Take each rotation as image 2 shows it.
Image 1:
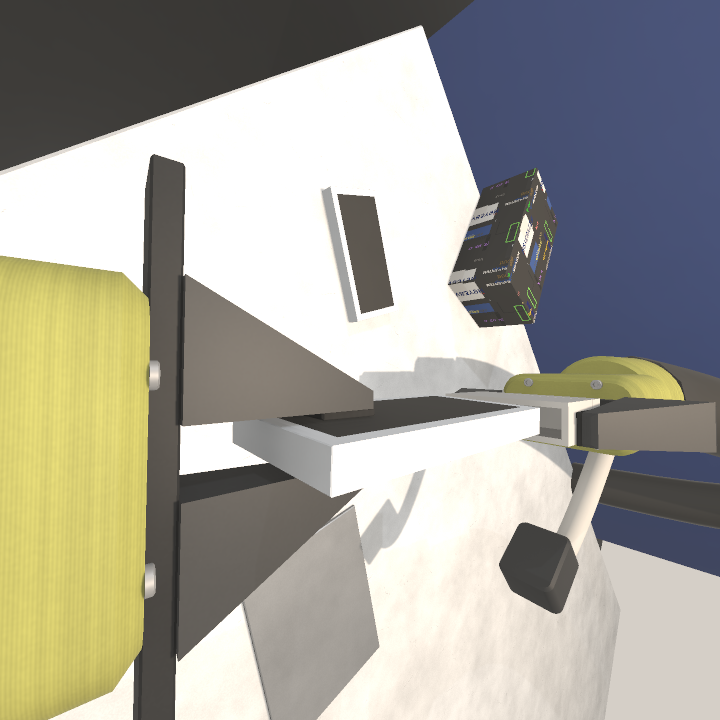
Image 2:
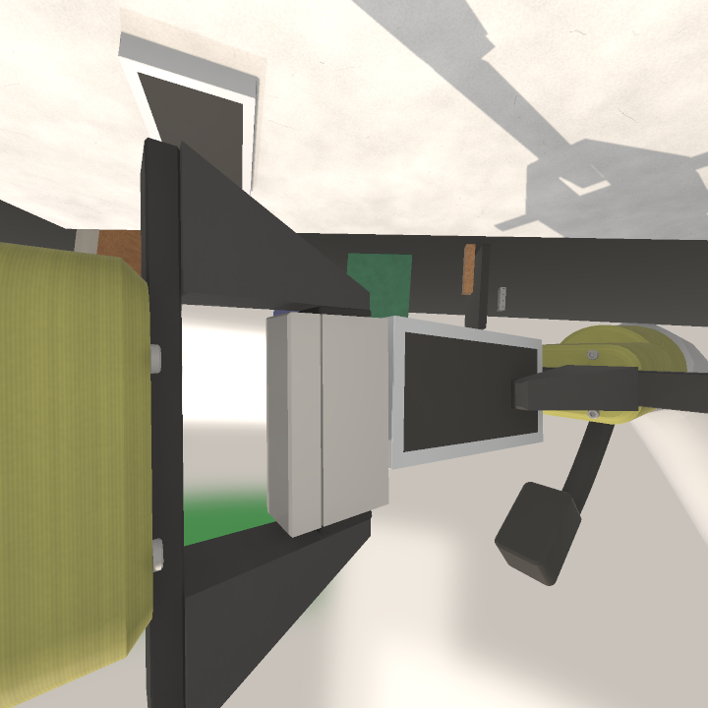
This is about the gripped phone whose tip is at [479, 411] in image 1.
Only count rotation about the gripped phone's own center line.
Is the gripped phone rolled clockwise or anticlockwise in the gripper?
anticlockwise
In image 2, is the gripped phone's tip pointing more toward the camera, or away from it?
toward
